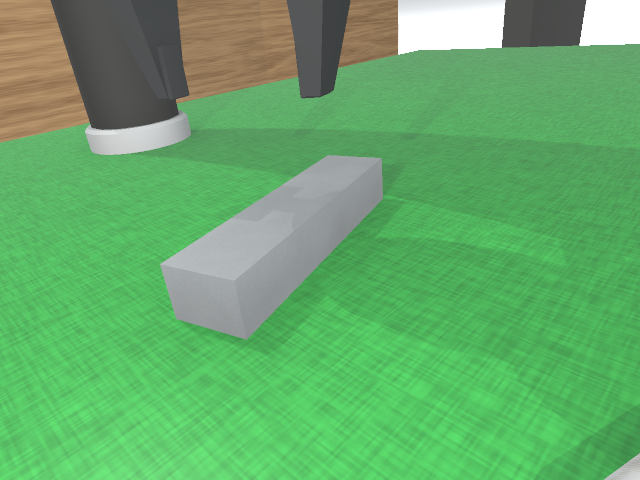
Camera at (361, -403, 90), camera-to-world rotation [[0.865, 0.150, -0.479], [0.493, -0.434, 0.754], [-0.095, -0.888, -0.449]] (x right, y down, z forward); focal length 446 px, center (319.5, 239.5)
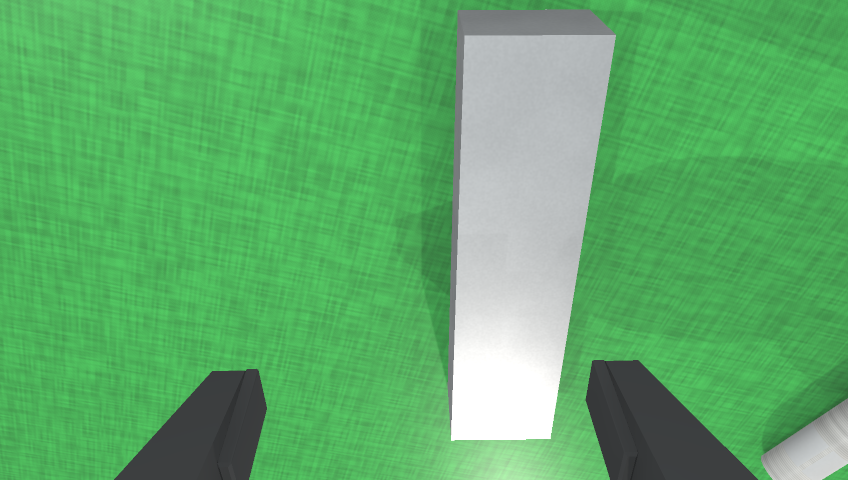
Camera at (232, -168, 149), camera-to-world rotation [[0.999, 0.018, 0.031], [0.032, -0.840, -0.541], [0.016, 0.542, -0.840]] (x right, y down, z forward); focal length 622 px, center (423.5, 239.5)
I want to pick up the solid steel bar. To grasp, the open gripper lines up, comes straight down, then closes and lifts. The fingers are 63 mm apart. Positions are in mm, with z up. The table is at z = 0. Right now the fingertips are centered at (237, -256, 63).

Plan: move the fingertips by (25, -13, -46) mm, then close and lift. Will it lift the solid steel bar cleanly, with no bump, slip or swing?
Yes
